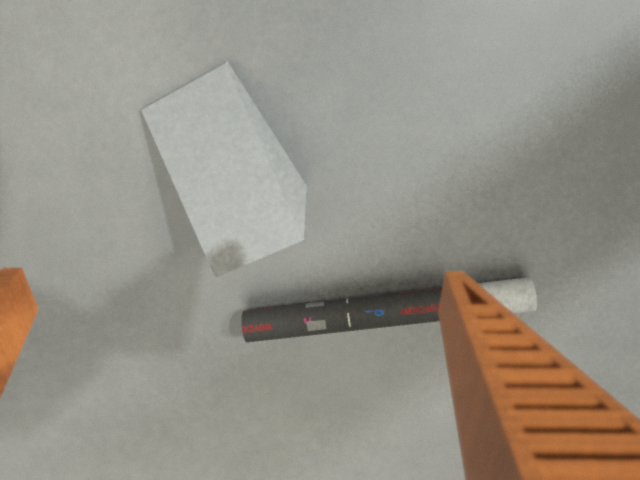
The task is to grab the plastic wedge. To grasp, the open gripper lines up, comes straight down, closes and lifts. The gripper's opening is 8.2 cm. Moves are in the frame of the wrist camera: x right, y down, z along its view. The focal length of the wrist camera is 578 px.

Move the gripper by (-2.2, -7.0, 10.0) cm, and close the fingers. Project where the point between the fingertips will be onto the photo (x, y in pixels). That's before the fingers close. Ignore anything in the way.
(217, 80)

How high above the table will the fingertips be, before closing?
0.7 cm

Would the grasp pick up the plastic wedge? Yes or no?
No

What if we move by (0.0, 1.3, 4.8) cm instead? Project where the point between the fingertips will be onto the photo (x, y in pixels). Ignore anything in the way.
(260, 322)

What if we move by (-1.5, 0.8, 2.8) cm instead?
(193, 314)

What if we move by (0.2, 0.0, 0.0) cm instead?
(248, 290)
